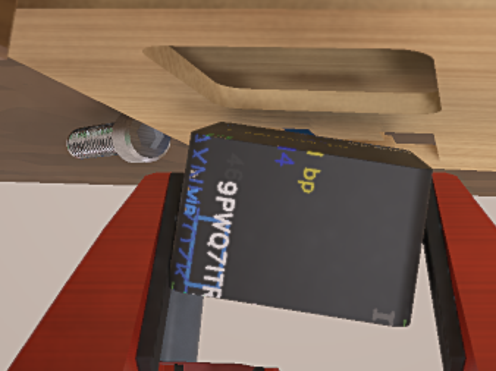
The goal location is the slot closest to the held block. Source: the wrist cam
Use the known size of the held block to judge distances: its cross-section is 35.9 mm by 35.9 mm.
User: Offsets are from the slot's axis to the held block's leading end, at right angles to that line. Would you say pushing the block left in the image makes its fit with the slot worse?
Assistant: No
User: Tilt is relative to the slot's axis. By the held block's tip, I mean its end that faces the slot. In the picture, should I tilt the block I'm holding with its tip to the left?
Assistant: Yes
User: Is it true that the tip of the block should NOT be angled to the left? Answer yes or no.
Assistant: no
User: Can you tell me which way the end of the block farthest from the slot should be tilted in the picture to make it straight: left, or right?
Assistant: Right
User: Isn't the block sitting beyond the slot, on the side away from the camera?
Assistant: Yes
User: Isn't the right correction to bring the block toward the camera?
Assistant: Yes
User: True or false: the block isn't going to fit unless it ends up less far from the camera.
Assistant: True
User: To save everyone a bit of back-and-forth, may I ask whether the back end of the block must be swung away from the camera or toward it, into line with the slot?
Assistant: Toward
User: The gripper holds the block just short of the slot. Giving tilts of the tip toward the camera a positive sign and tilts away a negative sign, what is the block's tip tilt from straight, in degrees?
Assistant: +13.4°
